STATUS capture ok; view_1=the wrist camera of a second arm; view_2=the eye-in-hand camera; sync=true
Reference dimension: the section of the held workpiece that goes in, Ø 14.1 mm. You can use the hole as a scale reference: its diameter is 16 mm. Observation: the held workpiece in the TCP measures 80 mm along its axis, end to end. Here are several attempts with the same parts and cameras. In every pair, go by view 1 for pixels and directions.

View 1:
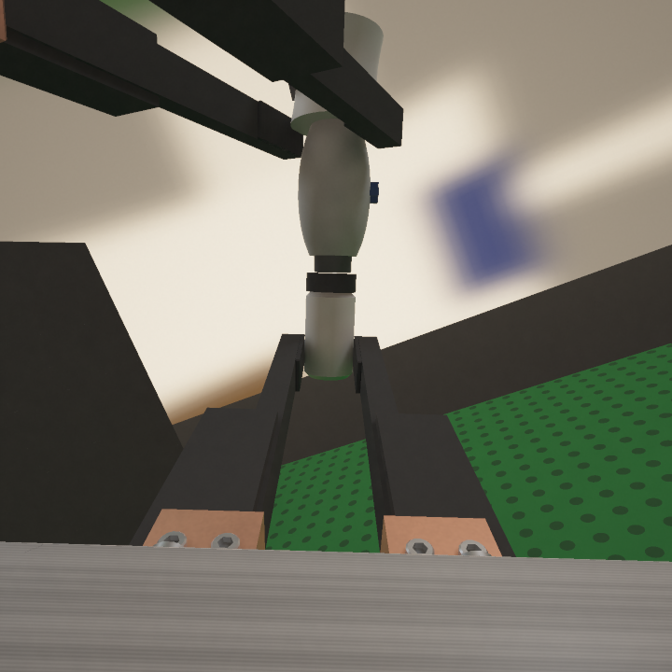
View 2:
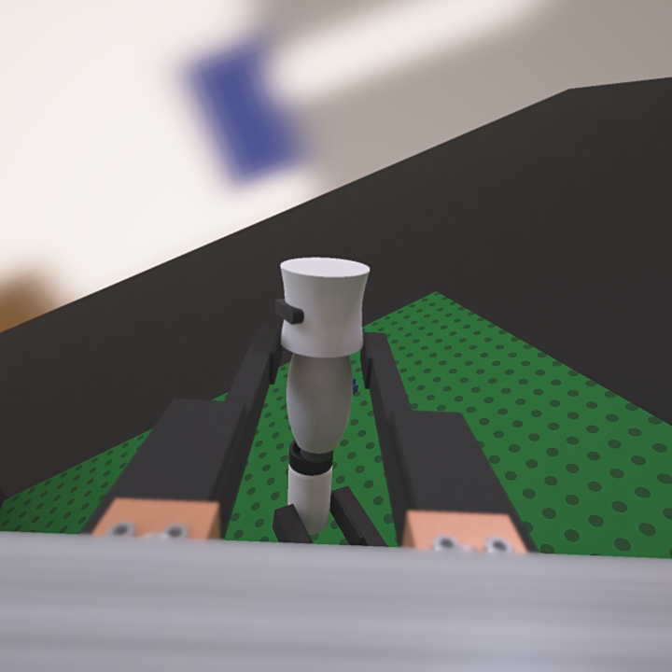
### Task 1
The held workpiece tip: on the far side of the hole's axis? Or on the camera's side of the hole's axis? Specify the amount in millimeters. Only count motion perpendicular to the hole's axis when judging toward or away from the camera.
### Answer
camera's side, 4 mm

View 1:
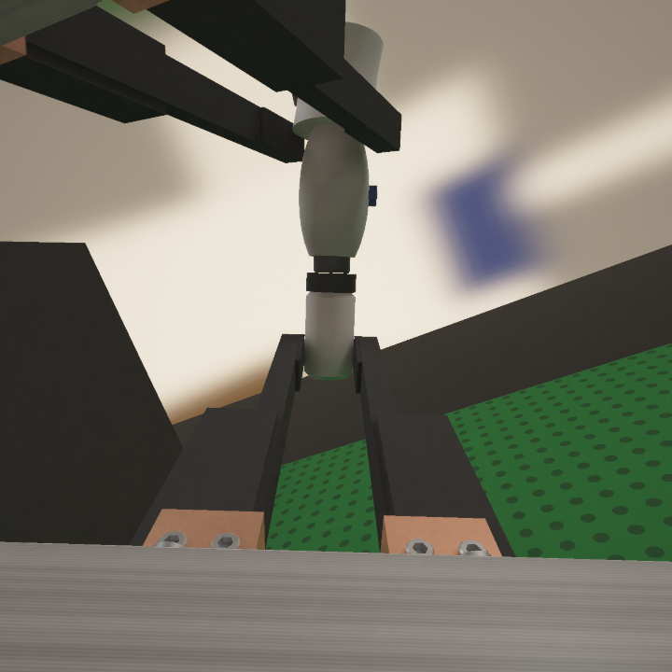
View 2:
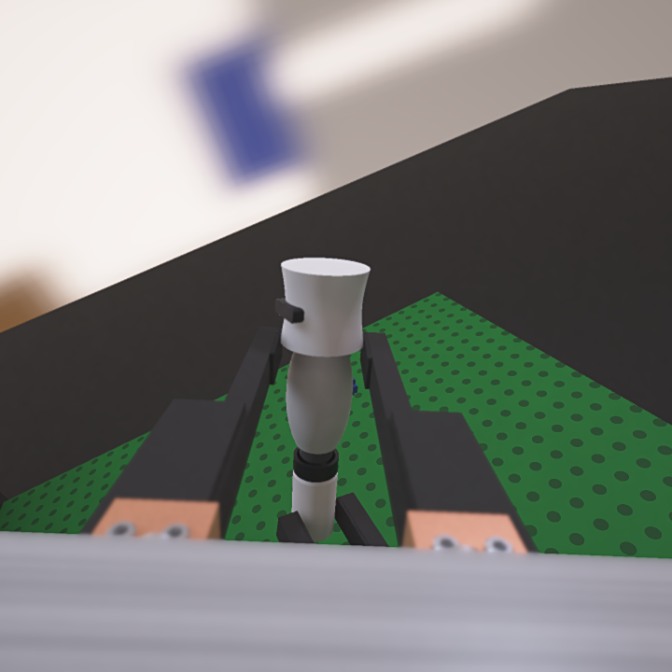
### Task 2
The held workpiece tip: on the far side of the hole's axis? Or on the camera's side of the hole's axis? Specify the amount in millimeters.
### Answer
0 mm

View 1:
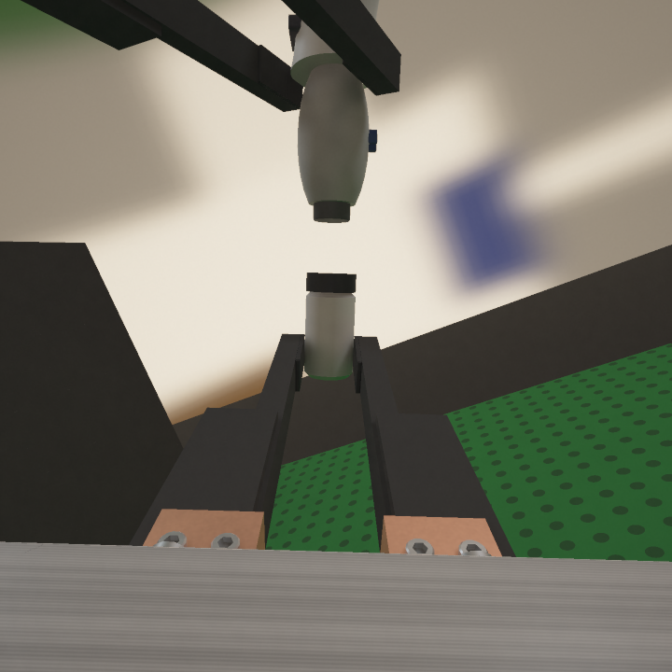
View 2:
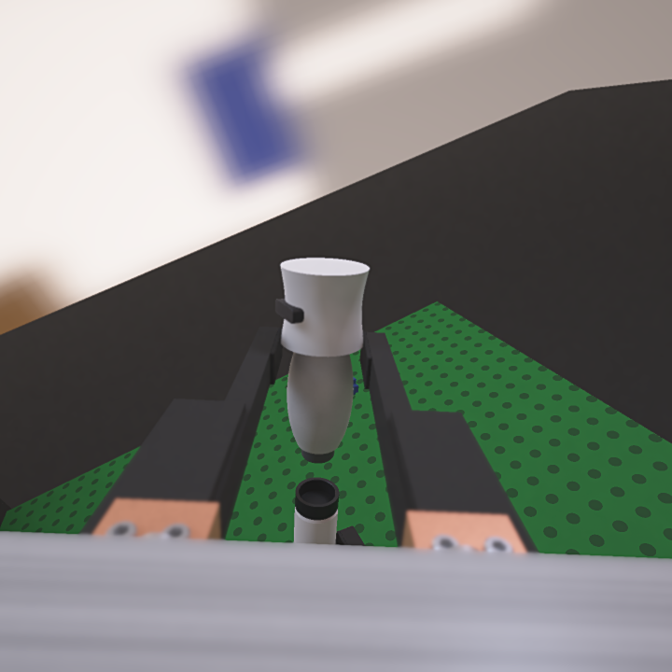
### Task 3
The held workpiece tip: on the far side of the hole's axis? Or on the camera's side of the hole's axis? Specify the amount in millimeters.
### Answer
0 mm

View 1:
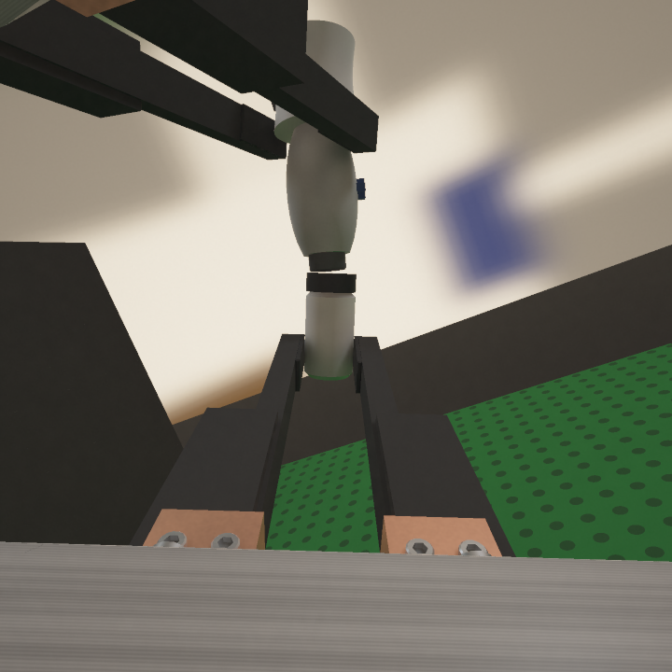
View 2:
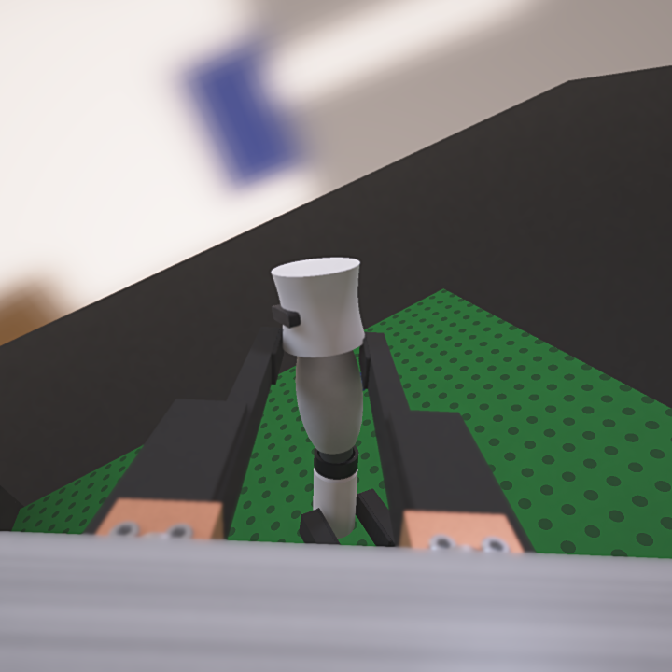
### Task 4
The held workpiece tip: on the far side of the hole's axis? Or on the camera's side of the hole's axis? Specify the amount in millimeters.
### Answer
camera's side, 2 mm

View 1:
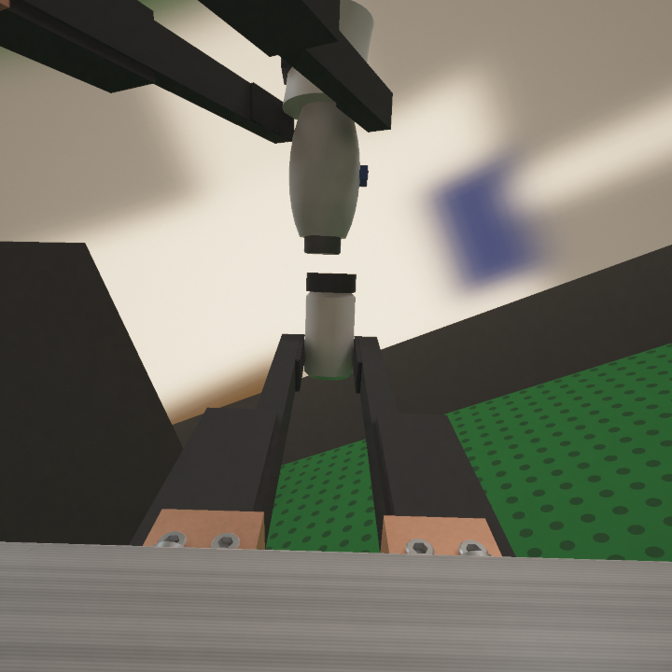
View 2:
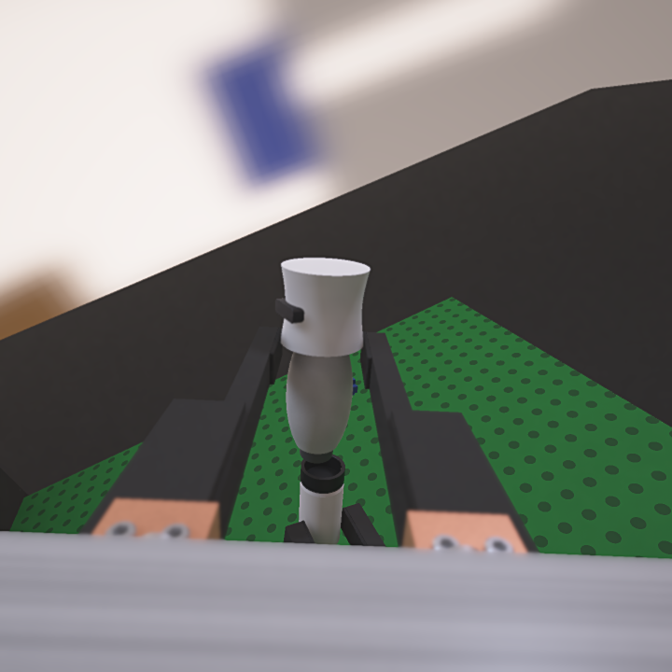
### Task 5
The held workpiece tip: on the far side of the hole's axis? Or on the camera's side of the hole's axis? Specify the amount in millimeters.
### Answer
0 mm

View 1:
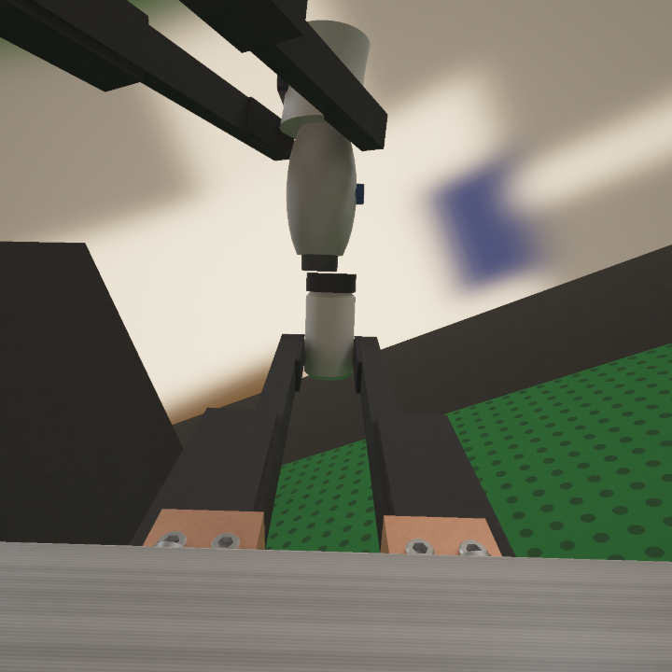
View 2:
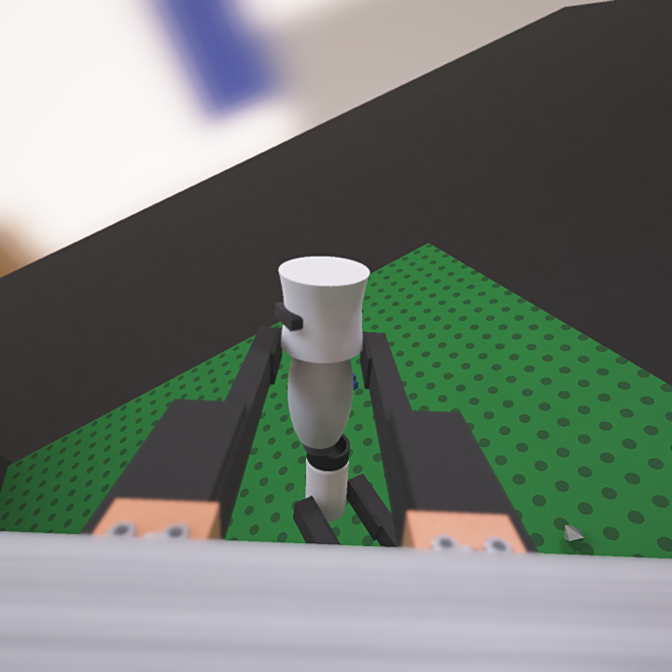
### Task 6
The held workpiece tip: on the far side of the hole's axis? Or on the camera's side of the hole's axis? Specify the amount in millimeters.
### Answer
0 mm
